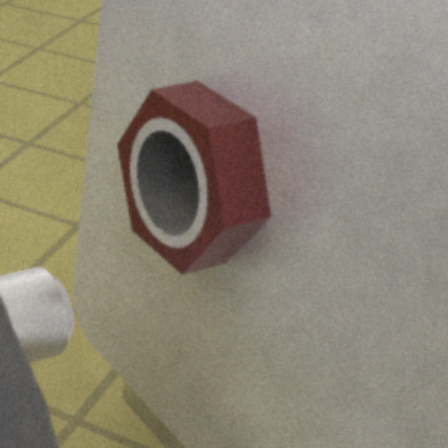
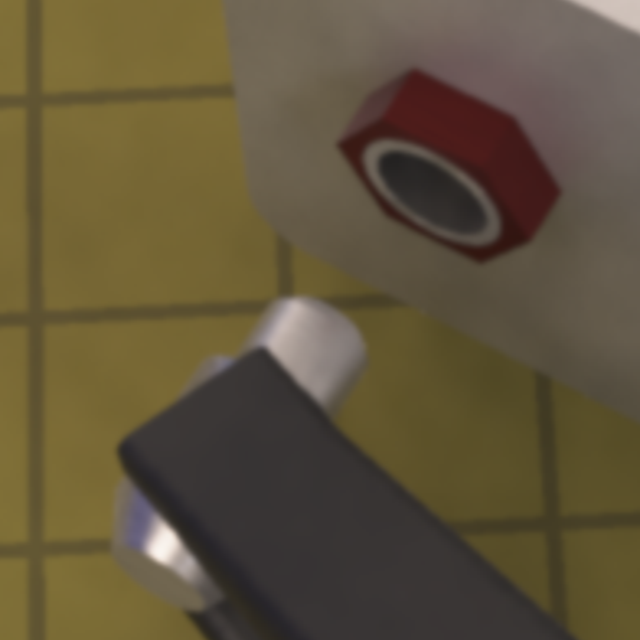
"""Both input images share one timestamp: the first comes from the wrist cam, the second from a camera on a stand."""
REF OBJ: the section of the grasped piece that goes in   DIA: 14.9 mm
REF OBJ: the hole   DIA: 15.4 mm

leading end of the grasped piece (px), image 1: [57, 308]
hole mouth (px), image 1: [166, 183]
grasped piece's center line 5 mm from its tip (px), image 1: [30, 315]
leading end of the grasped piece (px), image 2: [327, 323]
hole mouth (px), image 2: [432, 193]
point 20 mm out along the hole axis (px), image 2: [347, 322]
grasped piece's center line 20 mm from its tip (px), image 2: [245, 446]
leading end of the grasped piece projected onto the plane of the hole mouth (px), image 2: [368, 260]
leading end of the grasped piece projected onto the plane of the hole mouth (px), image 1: [112, 293]

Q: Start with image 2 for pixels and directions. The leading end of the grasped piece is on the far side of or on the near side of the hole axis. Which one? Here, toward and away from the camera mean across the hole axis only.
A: far side

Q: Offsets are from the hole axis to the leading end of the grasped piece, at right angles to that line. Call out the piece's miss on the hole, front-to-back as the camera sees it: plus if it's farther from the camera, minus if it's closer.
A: +27.5 mm

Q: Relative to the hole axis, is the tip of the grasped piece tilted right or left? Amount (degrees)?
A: 0 degrees

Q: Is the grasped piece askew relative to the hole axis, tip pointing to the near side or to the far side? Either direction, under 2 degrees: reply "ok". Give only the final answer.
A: ok
